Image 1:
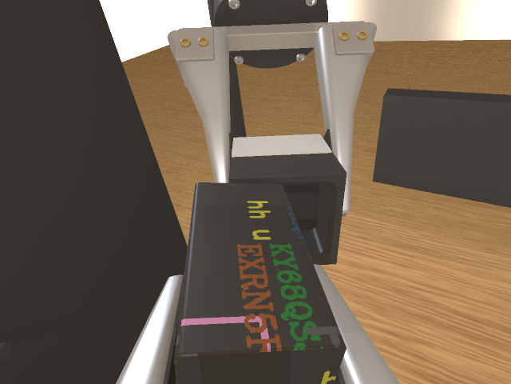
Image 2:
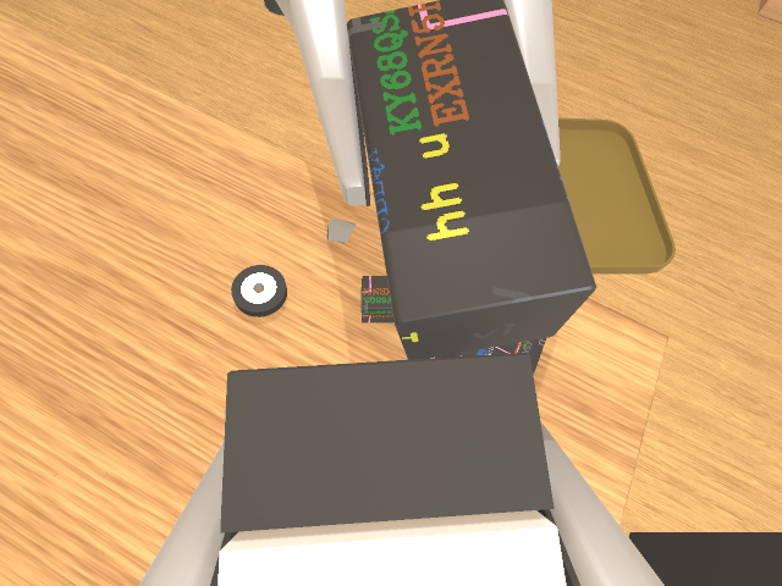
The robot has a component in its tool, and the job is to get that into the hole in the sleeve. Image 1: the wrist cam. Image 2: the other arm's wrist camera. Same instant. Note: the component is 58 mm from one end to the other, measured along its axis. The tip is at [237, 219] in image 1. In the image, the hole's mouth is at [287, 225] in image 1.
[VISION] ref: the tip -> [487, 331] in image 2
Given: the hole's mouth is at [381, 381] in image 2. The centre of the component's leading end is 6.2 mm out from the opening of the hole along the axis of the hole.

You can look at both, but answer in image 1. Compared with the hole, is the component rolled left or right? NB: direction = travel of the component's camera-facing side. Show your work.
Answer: Across its tip, its midline runs from [195, 219] to [278, 219]
Matched to the hole, that would run from [195, 223] to [278, 215]
So it's rolled about 7° right
So: right
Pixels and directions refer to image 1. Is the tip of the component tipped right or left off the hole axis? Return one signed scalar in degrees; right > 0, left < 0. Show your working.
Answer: Tip at [237, 219]
50 mm back along its center line: [252, 357]
If it were straight, that would be at [231, 354]
The difference has a component of 20.7 px right
At about 4.87 px/mm, that's 20.7 / 4.87 = 4.3 mm
Its rear end leans asin(4.3 / 50) = 5° that way, so its tip points left
So: -5
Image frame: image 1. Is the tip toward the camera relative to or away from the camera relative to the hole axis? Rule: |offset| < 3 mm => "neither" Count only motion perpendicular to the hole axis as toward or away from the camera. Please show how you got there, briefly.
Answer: Image 1: tip at [237, 219], hole at [287, 225]
Image 2: tip at [487, 331], hole at [381, 381]
Let g be the gap along the axis, d the offset away from image 1's camera, and s the offset to the right in image 1
s ≈ -17.7 mm
In image 1 it looks -5.3 mm out along the axis: 0.57 g + 0.81 d + 0.11 s = -5.3
In image 2 it looks 7.1 mm out along the axis: 0.99 g - 0.13 d + 0.01 s = 7.1
Solving: g = 6.2 mm, d = -8.5 mm
So: toward
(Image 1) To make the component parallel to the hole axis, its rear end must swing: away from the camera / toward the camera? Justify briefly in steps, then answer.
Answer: If it were straight, the component would be seen about 33° from end-on
It's seen about 35° from end-on
Its rear end leans 35 - 33 = 2° away from the camera, so its tip points toward the camera
So: toward
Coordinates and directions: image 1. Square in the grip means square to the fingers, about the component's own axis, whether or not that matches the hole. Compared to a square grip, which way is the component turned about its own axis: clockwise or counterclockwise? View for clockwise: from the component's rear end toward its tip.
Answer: clockwise
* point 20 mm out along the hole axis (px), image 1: [294, 260]
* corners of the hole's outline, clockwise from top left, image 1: [243, 189], [332, 186], [326, 256], [247, 259]
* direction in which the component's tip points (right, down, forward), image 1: [-0.11, -0.49, 0.86]
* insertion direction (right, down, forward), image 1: [-0.03, -0.47, 0.88]
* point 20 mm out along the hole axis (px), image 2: [375, 275]
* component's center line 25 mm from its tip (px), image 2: [457, 201]
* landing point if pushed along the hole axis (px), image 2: [491, 368]
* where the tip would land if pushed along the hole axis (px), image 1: [237, 210]
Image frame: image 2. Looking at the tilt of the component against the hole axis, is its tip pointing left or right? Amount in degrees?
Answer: right, 5°
